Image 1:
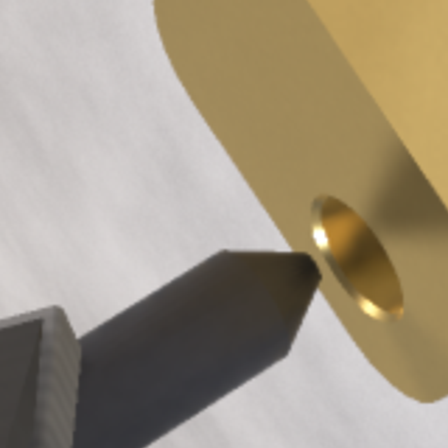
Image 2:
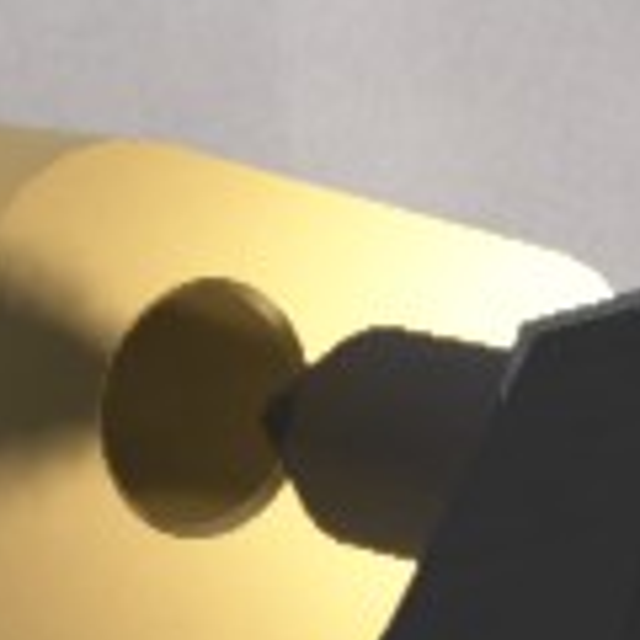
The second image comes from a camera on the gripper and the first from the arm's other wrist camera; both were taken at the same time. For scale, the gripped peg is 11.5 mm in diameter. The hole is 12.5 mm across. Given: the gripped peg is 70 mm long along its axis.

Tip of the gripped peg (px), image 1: [311, 266]
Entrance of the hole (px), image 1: [356, 259]
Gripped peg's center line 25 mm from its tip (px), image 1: [89, 407]
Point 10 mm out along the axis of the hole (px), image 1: [271, 315]
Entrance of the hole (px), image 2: [208, 409]
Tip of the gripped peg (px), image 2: [285, 416]
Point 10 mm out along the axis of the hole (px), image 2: [337, 435]
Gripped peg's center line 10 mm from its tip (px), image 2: [419, 446]
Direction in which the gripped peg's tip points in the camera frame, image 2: [-0.81, -0.18, 0.56]
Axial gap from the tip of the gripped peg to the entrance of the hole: 4.0 mm
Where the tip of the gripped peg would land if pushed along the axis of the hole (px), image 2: [236, 406]
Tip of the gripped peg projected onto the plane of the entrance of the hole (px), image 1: [344, 245]
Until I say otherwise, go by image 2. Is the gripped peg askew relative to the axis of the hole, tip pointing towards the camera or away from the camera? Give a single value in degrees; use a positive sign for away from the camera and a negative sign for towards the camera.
-0.7
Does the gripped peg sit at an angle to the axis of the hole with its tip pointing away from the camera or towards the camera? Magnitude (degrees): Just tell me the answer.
Towards, 0.7°
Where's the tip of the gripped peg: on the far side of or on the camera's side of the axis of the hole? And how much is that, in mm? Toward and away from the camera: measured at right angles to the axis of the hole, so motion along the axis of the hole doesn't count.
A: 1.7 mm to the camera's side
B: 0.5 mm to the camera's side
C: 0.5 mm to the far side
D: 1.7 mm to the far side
D
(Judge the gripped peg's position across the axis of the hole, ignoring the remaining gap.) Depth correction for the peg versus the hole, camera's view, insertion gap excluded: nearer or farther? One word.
nearer
